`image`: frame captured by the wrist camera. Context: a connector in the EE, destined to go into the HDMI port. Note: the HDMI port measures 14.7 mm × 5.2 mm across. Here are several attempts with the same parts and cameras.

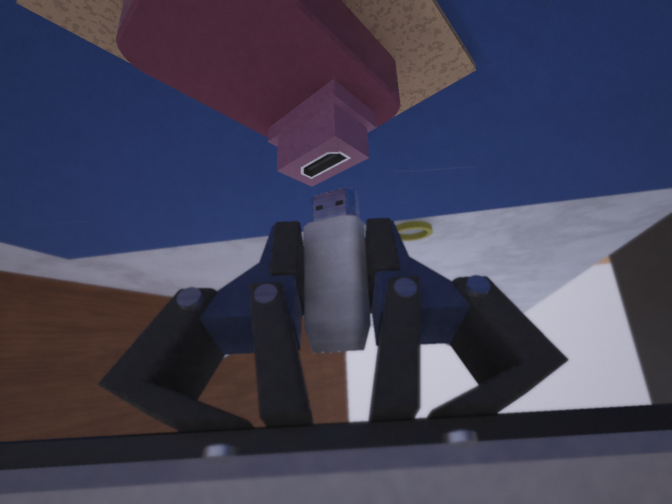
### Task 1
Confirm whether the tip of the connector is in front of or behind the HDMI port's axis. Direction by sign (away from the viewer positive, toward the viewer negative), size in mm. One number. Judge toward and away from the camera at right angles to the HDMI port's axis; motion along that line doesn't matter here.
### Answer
0.5
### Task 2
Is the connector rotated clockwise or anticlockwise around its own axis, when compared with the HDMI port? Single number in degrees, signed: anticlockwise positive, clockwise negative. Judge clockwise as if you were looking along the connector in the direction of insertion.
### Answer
-17
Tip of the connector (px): (332,194)
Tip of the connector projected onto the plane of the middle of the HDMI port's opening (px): (331,165)
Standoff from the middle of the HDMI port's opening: 9.4 mm

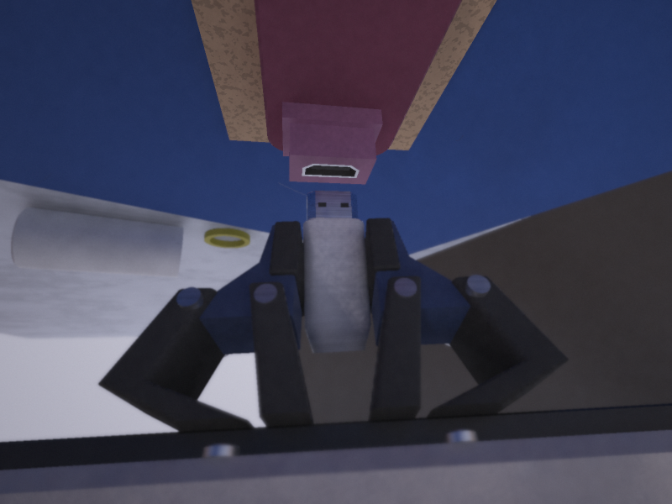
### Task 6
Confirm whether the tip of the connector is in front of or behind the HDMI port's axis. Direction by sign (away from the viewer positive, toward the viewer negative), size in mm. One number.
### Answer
0.0
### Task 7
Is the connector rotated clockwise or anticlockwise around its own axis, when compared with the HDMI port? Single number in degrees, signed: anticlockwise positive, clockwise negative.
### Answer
0
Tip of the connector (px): (331,194)
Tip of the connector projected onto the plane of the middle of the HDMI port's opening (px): (331,170)
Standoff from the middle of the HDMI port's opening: 7.5 mm

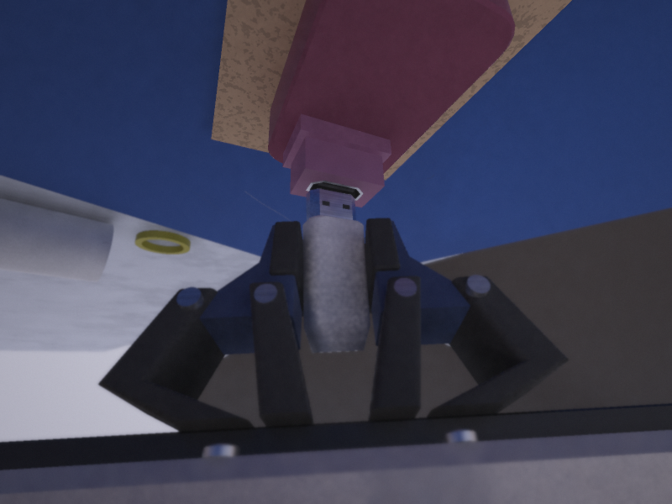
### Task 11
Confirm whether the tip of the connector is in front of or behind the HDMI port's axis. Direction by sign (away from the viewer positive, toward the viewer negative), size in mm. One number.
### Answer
-1.1
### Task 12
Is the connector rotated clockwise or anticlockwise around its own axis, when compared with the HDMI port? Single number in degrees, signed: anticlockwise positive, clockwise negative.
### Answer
-2
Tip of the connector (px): (332,194)
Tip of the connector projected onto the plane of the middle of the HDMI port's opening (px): (332,188)
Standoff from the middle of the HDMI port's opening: 2.1 mm

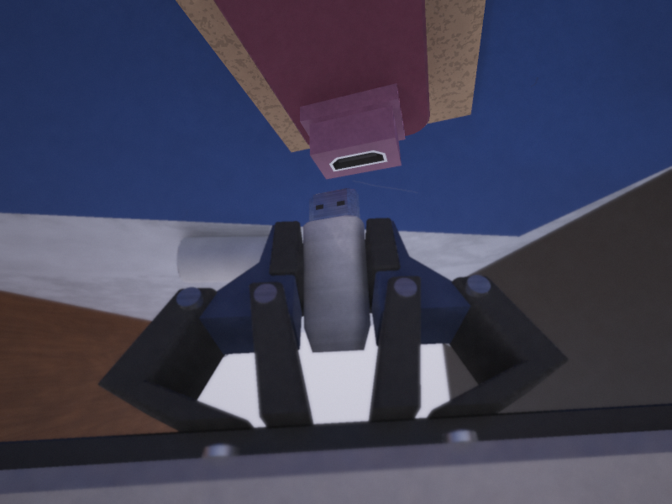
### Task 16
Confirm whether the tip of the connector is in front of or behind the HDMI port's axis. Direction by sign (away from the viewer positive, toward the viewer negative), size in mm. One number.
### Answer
1.5
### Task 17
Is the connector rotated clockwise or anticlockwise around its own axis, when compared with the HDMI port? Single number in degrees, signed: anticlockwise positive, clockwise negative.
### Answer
2
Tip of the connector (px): (332,194)
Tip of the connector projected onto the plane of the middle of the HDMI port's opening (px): (331,164)
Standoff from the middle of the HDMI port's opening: 9.6 mm

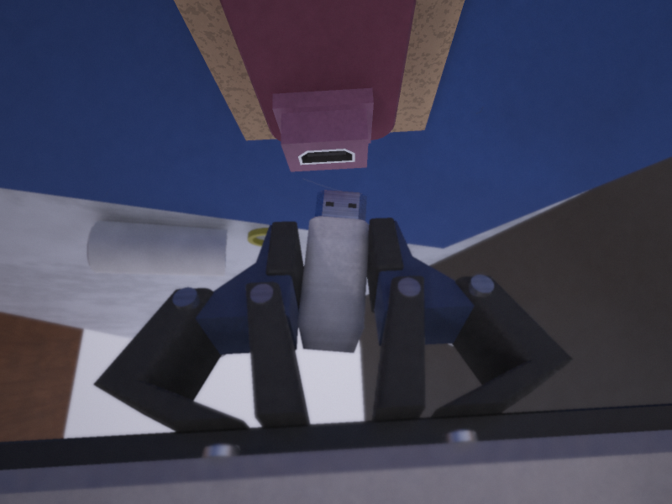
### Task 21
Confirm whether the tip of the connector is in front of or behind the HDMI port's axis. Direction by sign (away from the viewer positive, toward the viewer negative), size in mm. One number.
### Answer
1.5
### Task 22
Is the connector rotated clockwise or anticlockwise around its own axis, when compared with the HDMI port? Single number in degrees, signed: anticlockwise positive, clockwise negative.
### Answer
-3
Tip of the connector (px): (342,194)
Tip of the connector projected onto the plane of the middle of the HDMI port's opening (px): (340,159)
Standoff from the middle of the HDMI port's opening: 11.5 mm

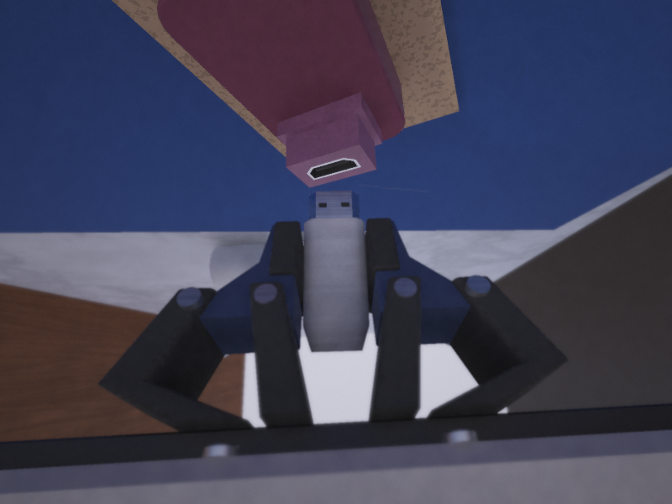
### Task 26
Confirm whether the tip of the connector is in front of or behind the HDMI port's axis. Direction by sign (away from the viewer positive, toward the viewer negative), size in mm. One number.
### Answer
-3.2
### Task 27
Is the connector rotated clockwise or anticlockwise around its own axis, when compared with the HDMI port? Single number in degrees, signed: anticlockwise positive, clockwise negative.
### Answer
-25
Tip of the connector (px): (333,194)
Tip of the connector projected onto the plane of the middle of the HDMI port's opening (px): (332,162)
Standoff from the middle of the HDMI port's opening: 10.5 mm

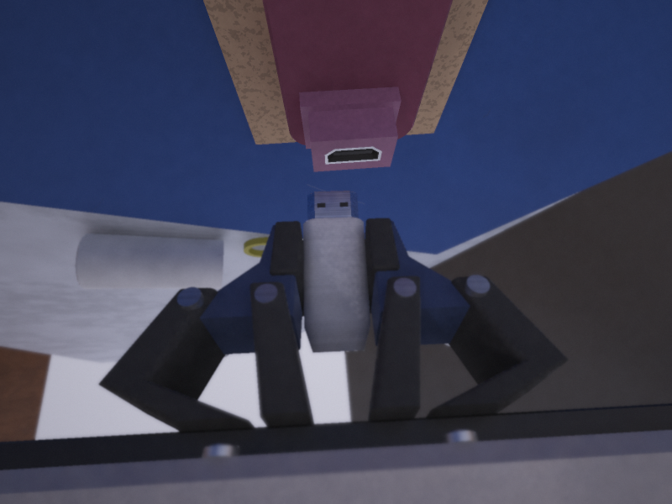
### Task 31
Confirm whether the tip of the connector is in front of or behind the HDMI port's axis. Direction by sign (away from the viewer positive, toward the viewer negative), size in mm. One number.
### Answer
2.2
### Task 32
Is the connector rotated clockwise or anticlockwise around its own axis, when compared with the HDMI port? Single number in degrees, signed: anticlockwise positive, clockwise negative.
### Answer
0
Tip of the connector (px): (332,194)
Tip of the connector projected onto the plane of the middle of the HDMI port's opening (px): (329,162)
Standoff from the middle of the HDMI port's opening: 10.7 mm

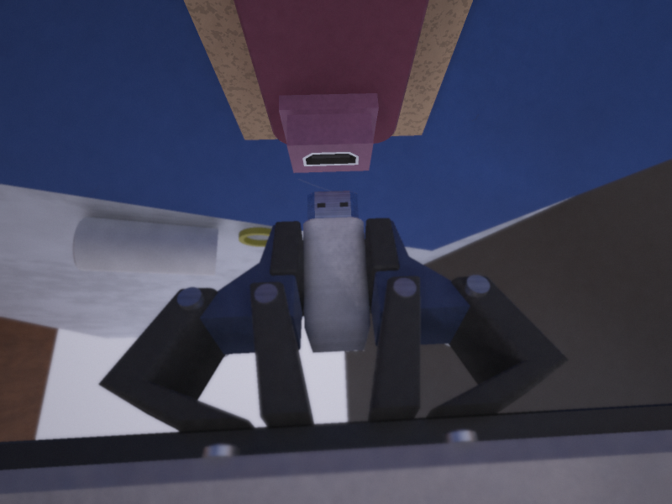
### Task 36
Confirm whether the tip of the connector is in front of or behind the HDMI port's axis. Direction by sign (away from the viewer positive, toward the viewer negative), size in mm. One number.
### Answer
0.0
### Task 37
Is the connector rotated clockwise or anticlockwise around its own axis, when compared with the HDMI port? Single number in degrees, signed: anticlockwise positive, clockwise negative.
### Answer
0
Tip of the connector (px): (332,194)
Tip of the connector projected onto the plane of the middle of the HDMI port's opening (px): (330,159)
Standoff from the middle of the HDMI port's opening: 11.5 mm
